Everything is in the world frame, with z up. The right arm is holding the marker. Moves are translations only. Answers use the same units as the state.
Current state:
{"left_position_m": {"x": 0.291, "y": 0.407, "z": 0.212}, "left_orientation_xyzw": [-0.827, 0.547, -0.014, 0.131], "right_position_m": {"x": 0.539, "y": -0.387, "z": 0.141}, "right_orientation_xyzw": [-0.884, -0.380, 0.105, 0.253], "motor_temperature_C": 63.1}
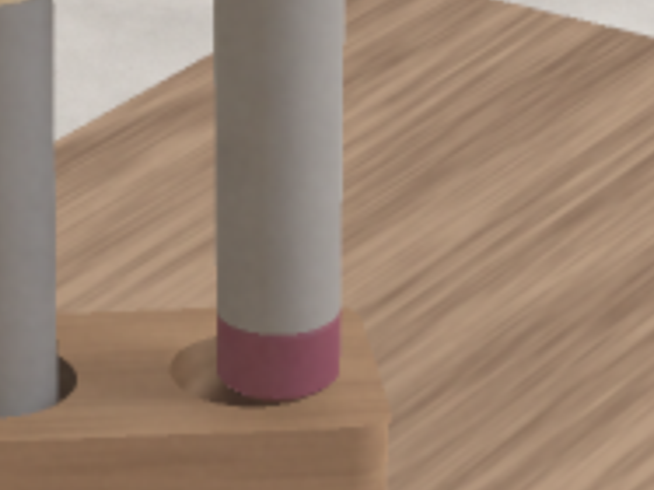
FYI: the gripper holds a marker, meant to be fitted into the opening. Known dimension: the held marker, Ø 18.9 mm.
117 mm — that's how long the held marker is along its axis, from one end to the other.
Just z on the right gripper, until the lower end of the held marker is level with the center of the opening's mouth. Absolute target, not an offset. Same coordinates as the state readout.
{"x": 0.539, "y": -0.387, "z": 0.139}
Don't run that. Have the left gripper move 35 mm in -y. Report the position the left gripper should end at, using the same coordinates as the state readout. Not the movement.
{"x": 0.291, "y": 0.372, "z": 0.212}
